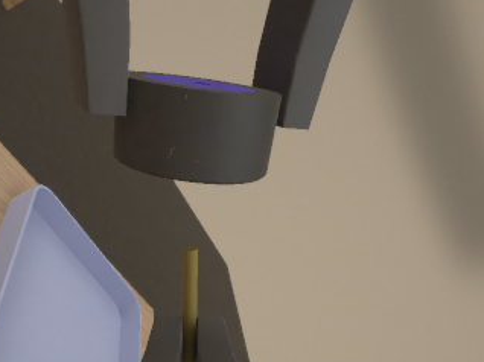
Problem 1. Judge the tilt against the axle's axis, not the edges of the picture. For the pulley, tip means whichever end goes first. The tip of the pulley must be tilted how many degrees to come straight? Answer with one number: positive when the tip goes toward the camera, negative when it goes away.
-3°
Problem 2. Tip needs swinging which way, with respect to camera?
Away from the camera.
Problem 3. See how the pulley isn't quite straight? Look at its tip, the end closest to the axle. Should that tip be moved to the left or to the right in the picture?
Right
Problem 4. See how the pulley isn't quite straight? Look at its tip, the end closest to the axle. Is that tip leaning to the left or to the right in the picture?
Left
